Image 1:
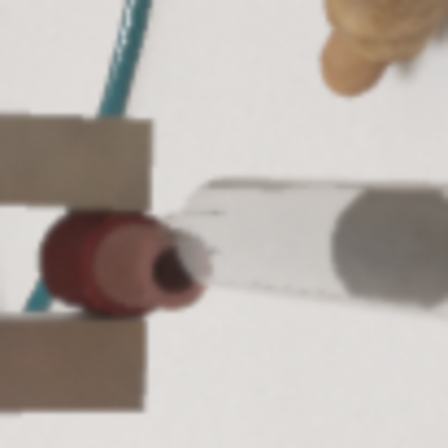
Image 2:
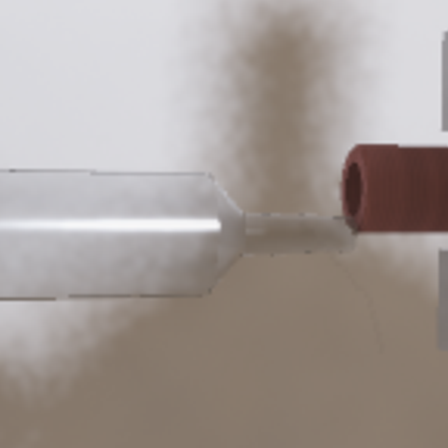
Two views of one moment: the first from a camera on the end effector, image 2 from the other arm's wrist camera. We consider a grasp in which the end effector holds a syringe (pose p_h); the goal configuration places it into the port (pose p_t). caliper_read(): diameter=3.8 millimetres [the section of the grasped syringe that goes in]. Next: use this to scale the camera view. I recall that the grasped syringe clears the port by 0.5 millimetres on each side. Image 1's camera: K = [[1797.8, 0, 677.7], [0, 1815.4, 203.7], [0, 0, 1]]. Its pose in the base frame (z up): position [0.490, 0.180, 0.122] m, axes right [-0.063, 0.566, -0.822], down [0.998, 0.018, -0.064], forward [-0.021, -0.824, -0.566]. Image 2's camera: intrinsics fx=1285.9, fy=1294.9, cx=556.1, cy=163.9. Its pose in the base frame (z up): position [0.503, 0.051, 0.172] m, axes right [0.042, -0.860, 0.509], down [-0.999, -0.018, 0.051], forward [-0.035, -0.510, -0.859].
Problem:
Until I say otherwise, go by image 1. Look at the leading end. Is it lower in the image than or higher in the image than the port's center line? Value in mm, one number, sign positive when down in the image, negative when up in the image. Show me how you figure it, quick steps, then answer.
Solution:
Leading end at (173, 228), port at (175, 270)
Gap along the axis ≈ 0.2 mm
Pushed straight in, it lands at (172, 228)
Its miss has a component of 41.1 px up in the image
Scale that way ≈ 10.33 px/mm
Offset = 41.1 / 10.33 = 4.0 mm
=> -4.0

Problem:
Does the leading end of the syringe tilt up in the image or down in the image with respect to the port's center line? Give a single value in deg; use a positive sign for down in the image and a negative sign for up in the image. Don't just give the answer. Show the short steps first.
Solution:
Leading end at (173, 228)
30 mm back along its center line: (317, 240)
If it were straight, that would be at (313, 240)
The difference has a component of 0.1 px down in the image
At about 11.93 px/mm, that's 0.1 / 11.93 = 0.0 mm
Its back end leans asin(0.0 / 30) = 0° that way
=> 0

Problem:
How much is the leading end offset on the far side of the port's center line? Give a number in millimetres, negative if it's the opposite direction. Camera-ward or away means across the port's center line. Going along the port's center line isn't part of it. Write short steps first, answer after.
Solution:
Image 1: leading end at (173, 228), port at (175, 270)
Image 2: leading end at (352, 234), port at (353, 188)
Let g be the gap along the axis, d the offset away from image 1's camera, and s the offset downward in image 1
s ≈ -4.0 mm
In image 1 it looks -0.8 mm out along the axis: 0.39 g + 0.92 d + 0.03 s = -0.8
In image 2 it looks 0.0 mm out along the axis: 0.95 g + 0.31 d - 0.04 s = 0.0
Solving: g = 0.1 mm, d = -0.8 mm
=> -0.8

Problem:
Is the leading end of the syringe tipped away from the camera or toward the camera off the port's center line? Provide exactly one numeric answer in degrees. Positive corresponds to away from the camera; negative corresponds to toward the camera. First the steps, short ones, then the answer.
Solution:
Leading end at (173, 228)
30 mm back along its center line: (317, 240)
If it were straight, that would be at (313, 240)
The difference has a component of 3.5 px away from the camera
At about 10.74 px/mm, that's 3.5 / 10.74 = 0.3 mm
Its back end leans asin(0.3 / 30) = 1° that way, so its leading end points toward the camera
=> -1
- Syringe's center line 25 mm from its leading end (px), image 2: (54, 234)
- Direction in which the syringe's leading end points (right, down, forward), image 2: [0.90, 0.02, 0.44]
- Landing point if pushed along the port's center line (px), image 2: (353, 234)

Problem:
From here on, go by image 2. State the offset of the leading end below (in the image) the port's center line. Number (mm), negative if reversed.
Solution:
+4.1

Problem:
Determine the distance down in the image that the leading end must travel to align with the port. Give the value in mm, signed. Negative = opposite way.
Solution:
-4.1

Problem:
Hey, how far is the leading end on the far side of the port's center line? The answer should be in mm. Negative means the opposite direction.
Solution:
-0.3
